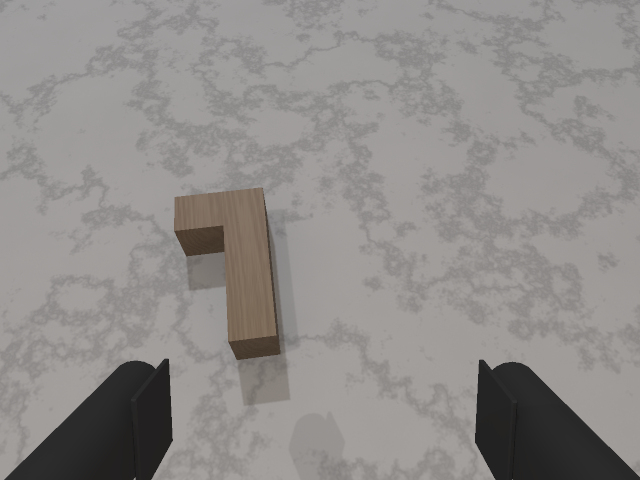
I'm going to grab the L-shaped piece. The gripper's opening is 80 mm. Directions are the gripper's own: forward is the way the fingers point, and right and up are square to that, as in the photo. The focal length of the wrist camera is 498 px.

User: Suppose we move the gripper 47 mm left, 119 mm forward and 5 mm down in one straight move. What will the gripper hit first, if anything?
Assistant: Nothing

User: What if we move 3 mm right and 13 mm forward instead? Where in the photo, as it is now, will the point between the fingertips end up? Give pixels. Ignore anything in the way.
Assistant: (332, 380)

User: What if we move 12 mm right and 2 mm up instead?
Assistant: (367, 394)

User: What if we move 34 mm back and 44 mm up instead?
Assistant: (323, 261)

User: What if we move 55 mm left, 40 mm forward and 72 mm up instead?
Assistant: (151, 130)

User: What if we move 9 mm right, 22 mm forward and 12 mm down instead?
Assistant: (352, 404)
